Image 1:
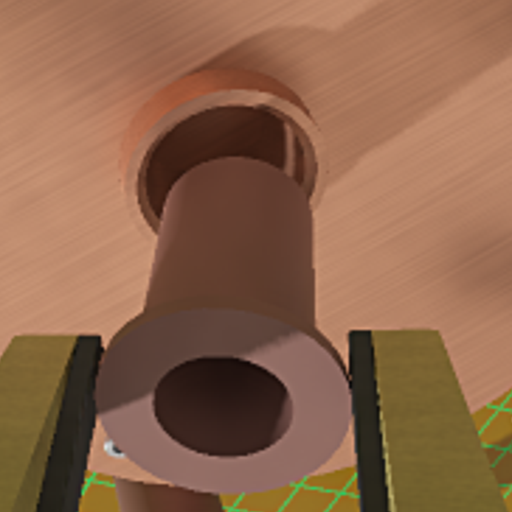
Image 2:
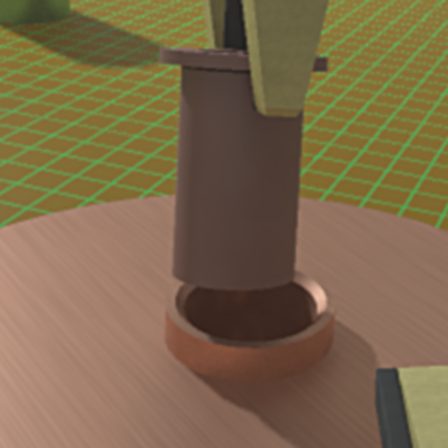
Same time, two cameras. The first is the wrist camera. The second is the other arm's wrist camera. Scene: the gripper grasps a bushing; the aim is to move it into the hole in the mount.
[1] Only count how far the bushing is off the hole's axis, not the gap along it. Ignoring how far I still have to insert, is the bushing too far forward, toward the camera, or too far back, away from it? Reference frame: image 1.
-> It's too far back.

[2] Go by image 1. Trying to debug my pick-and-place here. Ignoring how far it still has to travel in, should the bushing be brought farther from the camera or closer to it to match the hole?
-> Closer

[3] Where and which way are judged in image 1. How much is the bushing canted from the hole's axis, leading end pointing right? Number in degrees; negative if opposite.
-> 14

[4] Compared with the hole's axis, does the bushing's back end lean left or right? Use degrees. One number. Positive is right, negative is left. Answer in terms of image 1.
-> -14

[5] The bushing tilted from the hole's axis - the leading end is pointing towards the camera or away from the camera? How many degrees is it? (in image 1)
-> Away, 7°
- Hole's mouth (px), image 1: (228, 182)
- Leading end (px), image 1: (237, 222)
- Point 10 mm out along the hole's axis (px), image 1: (246, 229)
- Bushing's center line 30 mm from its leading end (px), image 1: (224, 390)
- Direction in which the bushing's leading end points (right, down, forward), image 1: [-0.10, -0.39, 0.91]
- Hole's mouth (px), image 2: (251, 299)
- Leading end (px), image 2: (233, 273)
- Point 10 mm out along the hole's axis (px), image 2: (254, 239)
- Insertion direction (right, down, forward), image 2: [-0.08, 0.94, 0.33]
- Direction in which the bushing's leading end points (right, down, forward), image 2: [-0.06, 1.00, 0.07]
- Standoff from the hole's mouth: 4.6 mm
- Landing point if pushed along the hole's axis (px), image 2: (232, 300)
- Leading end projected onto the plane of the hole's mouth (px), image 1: (229, 201)

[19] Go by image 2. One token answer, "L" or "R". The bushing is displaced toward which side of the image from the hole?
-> L

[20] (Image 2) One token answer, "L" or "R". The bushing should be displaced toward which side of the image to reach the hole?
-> R
